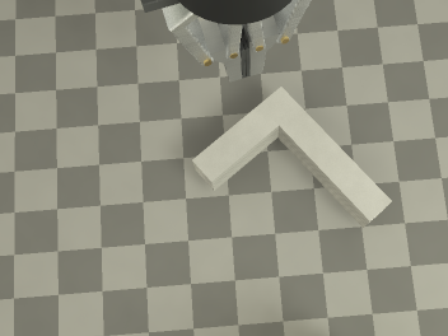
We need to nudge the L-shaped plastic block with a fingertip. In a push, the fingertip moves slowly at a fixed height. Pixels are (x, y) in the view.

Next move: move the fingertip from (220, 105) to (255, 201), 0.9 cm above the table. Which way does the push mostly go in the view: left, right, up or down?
down

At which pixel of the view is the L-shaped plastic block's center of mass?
(291, 154)

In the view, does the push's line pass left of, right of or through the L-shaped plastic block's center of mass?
Left of it

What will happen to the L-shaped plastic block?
It slides, and turns counterclockwise by about 40° (seen from above).
